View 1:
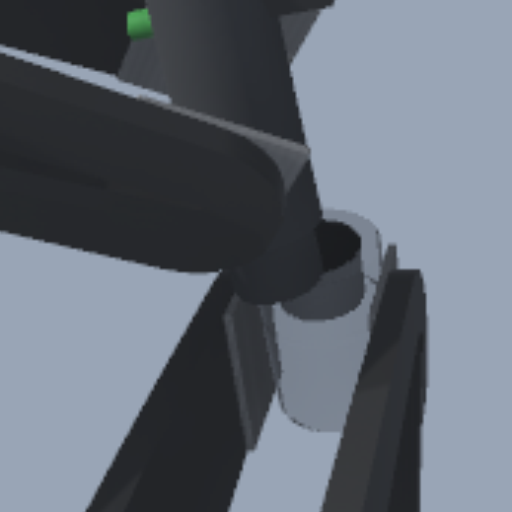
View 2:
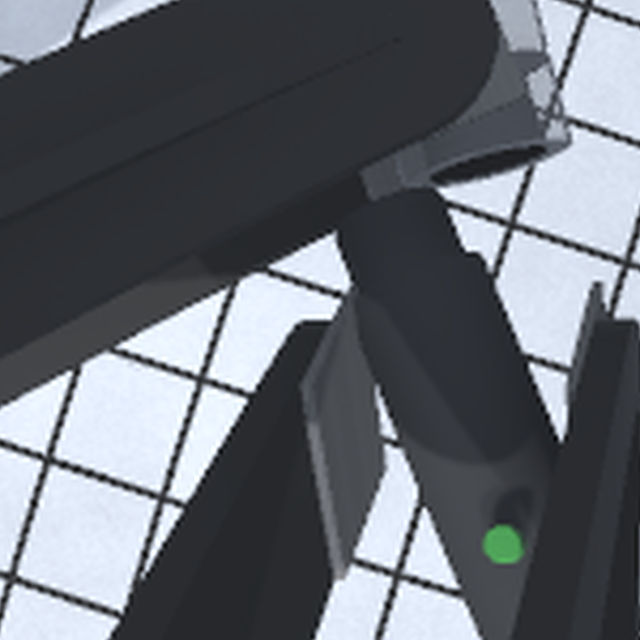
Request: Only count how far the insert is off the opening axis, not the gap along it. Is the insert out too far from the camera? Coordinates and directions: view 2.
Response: No

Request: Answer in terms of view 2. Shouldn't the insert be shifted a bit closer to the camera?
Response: No

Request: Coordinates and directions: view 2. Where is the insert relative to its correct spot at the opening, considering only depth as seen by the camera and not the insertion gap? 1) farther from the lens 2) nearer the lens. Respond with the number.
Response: 2

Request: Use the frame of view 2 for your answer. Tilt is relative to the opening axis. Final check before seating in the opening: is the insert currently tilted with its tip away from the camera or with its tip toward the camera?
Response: It is tilted with its tip 8° away from the camera.

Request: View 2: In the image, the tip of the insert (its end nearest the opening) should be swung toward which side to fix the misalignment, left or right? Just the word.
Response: right

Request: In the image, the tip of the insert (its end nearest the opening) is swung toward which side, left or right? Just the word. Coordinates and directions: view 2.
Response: left

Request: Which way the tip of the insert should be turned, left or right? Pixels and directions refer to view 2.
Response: It should be turned to the right.

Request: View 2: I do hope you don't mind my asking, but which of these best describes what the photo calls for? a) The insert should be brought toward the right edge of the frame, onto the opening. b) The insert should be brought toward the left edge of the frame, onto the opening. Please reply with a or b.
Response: a

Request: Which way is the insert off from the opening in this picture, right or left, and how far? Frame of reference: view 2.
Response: Left, 9.7 mm
